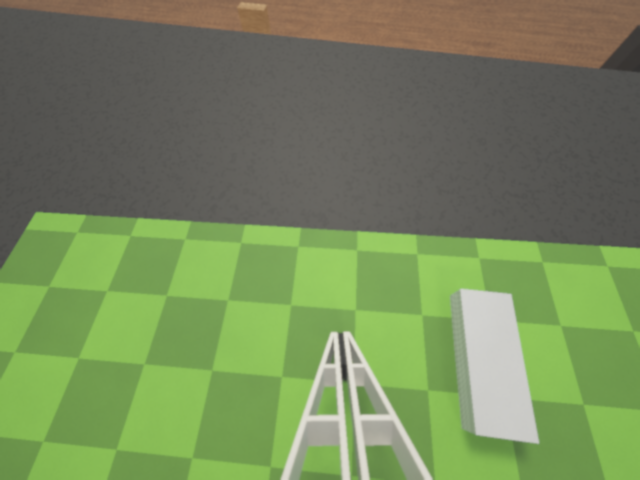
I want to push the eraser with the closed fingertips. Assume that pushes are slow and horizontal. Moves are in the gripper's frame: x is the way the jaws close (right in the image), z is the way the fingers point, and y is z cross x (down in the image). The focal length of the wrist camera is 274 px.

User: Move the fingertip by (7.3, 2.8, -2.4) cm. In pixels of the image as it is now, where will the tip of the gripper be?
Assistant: (527, 434)

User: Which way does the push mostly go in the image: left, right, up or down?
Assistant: right

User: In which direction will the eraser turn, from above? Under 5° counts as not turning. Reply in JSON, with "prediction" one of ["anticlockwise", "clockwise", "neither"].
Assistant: {"prediction": "anticlockwise"}

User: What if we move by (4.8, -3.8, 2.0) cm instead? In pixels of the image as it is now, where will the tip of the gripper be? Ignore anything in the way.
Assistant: (434, 245)

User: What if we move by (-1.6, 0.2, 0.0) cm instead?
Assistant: (304, 344)

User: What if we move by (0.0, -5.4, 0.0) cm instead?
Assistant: (339, 224)

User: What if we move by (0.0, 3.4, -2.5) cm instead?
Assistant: (344, 449)
